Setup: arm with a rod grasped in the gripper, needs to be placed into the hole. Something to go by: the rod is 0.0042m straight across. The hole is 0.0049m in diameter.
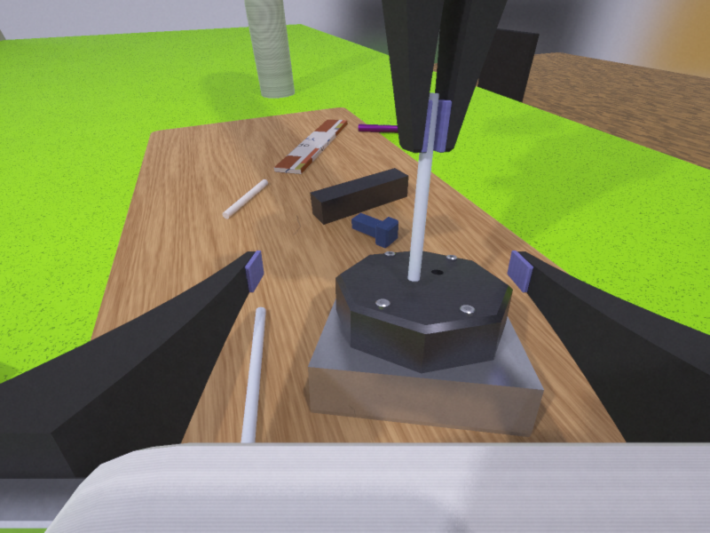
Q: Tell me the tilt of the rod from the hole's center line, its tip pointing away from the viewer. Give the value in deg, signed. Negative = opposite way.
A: -4

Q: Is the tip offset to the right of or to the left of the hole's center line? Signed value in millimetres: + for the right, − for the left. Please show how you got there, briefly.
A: Tip at (413, 279), hole at (437, 272)
Gap along the axis ≈ 3.7 mm
Pushed straight in, it lands at (412, 288)
Its miss has a component of 22.6 px to the left
Scale that way ≈ 2.71 px/mm
Offset = 22.6 / 2.71 = 8.3 mm
So: -8.3

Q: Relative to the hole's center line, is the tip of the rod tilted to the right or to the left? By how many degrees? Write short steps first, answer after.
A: Tip at (413, 279)
50 mm back along its center line: (428, 125)
If it were straight, that would be at (426, 125)
The difference has a component of 2.3 px to the right
At about 3.4 px/mm, that's 2.3 / 3.4 = 0.7 mm
Its tail end leans asin(0.7 / 50) = 1° that way, so its tip points to the left
So: 1° left

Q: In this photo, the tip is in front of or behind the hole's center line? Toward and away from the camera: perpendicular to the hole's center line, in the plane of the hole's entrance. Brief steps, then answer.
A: Tip at (413, 279), hole at (437, 272)
Gap along the axis ≈ 3.7 mm
Pushed straight in, it lands at (412, 288)
Its miss has a component of 18.6 px toward the viewer
Scale that way ≈ 1.13 px/mm
Offset = 18.6 / 1.13 = 16.5 mm
So: in front

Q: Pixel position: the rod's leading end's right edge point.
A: (419, 279)

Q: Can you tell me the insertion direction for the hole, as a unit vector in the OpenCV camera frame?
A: [-0.01, 0.92, 0.40]

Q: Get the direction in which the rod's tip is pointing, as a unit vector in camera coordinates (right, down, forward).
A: [-0.04, 0.94, 0.34]
